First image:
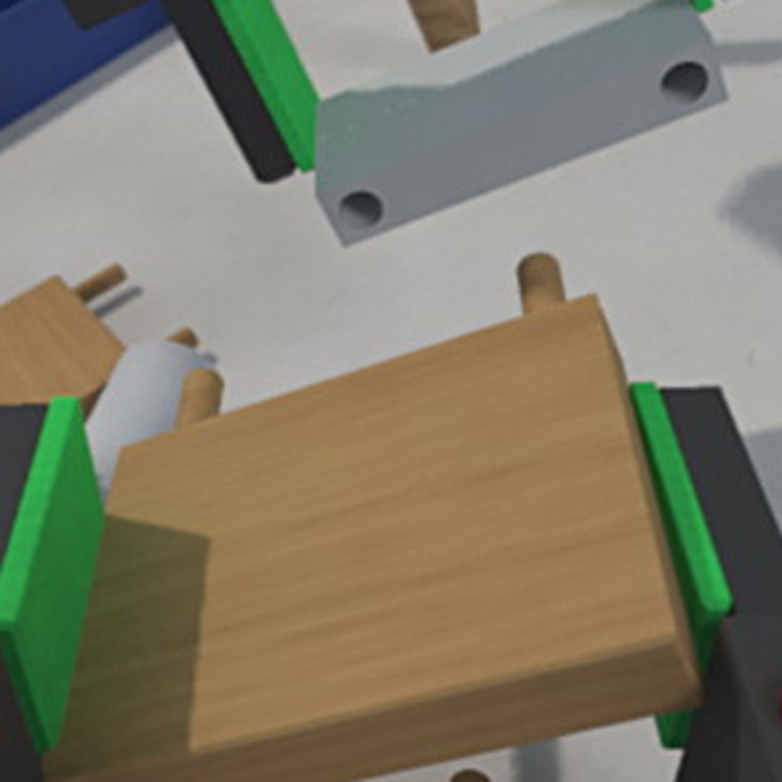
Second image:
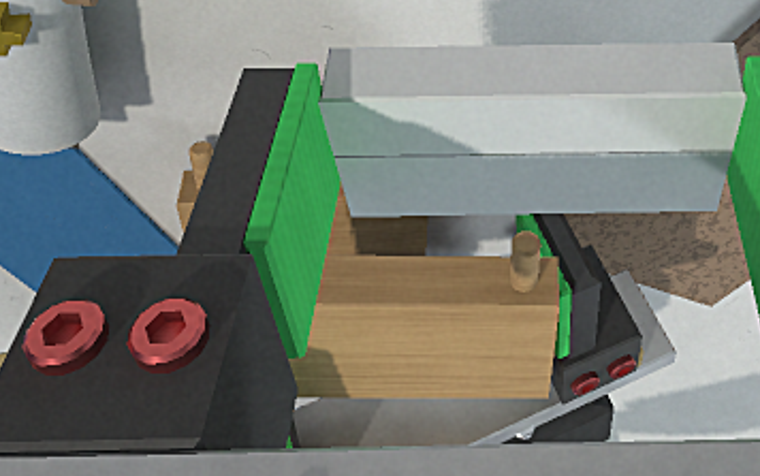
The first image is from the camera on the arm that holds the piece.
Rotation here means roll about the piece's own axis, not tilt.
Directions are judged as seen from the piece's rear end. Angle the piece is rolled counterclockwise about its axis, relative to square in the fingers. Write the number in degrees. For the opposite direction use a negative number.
+23
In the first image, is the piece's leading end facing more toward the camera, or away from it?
Away
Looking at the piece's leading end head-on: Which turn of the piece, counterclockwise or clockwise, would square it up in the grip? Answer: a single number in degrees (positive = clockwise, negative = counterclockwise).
-23
